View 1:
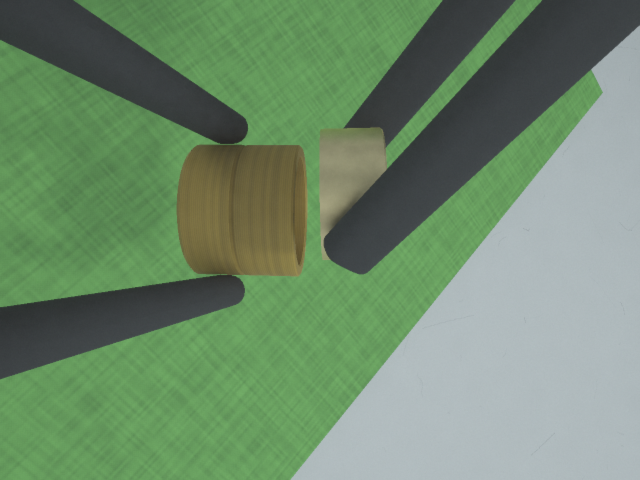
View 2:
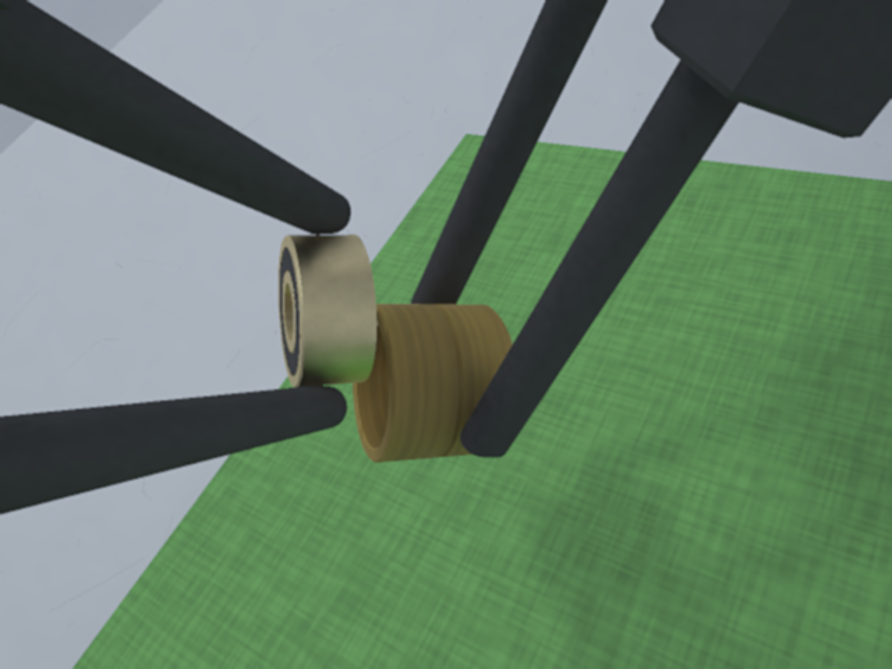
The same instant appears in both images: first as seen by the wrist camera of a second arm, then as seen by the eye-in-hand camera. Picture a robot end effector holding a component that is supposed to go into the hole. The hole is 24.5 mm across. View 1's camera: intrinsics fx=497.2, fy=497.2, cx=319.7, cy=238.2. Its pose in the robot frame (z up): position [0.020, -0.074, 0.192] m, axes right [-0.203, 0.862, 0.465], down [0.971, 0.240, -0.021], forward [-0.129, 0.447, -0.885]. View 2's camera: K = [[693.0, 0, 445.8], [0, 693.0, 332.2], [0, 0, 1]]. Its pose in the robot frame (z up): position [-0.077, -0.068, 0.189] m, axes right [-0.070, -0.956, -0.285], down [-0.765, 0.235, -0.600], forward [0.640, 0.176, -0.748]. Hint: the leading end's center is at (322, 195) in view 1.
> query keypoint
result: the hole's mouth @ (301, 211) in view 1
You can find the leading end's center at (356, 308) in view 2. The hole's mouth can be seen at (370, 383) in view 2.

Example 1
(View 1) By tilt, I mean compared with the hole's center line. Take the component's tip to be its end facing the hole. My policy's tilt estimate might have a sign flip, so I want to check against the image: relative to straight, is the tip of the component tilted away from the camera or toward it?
The tip is tilted toward the camera.
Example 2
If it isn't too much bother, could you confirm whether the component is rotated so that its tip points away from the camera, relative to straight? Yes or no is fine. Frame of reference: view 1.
No
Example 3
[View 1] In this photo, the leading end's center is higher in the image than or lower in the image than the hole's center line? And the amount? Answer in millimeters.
3 mm higher
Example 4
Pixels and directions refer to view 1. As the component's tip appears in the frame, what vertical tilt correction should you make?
Tip tilted up
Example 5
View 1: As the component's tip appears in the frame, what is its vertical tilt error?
Tip tilted down
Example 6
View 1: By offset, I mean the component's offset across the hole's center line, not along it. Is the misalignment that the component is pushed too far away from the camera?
No
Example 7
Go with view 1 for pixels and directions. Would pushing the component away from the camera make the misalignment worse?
No
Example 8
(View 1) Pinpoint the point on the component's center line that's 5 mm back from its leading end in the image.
(348, 194)
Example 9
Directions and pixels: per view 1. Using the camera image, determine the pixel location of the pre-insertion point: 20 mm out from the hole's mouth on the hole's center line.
(389, 212)
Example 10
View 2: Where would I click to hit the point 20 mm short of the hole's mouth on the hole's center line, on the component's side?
(260, 387)
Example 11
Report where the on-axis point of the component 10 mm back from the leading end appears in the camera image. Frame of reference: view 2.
(295, 311)
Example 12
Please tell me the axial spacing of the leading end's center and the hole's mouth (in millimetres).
6
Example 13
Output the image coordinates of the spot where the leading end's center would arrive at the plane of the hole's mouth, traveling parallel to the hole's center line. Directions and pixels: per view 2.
(392, 308)
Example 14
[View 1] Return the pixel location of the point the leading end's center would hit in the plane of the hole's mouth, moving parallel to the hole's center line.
(289, 194)
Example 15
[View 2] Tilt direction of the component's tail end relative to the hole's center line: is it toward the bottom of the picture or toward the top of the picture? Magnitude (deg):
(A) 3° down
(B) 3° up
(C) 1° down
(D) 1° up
A
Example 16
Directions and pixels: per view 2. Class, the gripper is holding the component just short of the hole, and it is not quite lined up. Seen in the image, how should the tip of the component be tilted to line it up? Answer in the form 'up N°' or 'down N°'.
down 3°
